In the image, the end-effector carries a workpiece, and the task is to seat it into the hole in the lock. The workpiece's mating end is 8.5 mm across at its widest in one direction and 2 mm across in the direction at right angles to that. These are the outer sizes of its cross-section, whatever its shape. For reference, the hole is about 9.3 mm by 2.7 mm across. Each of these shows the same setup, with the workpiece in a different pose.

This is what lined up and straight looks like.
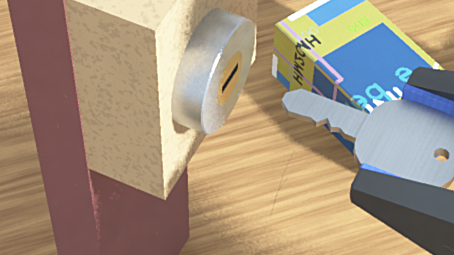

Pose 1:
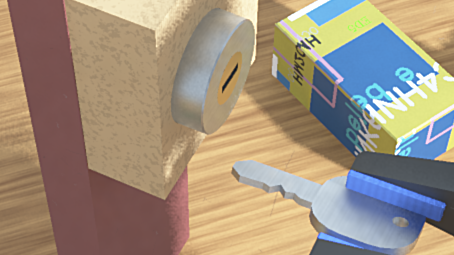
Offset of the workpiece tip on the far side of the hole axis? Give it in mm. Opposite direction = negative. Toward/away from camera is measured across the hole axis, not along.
-16.7
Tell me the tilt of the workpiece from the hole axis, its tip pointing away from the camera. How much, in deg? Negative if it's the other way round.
-2

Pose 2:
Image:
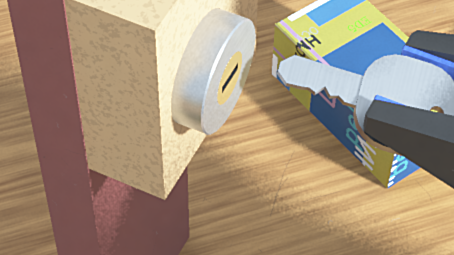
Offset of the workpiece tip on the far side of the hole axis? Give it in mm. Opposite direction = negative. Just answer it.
5.1
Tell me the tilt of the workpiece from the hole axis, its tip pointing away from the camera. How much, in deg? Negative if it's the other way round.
-17

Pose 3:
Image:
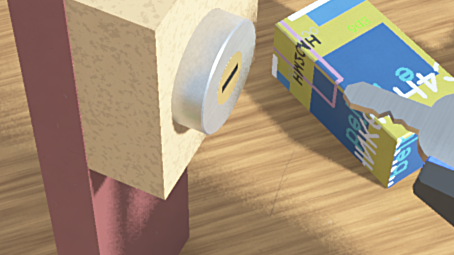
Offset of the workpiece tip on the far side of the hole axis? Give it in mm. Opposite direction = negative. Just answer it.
5.6
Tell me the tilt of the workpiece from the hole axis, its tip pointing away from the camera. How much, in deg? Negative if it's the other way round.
0

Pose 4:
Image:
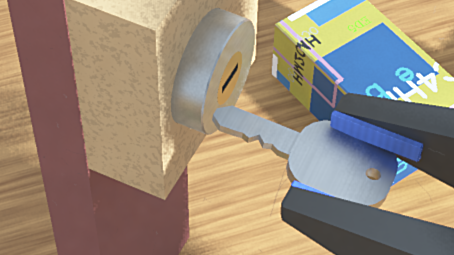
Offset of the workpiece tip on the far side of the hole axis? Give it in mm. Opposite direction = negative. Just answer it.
-8.6
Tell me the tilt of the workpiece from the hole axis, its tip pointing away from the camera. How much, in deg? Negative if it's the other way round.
-7

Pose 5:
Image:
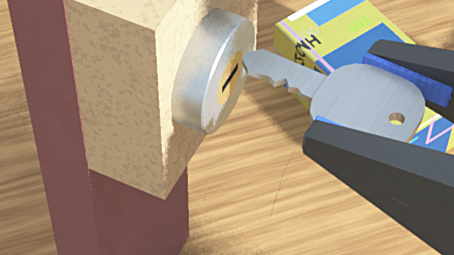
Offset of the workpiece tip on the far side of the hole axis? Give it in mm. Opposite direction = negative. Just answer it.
-1.8
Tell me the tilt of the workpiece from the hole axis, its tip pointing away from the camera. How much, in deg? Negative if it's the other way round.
2

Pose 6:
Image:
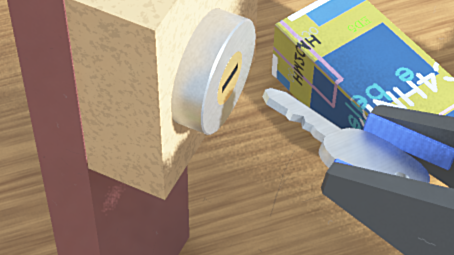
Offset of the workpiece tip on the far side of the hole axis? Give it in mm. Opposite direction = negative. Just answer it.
0.2
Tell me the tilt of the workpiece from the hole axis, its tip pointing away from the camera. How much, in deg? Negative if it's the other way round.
9

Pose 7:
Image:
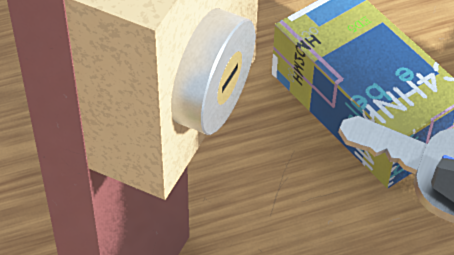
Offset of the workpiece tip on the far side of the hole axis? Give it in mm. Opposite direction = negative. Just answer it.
0.2
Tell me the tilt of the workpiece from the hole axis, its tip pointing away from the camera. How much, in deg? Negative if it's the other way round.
-9
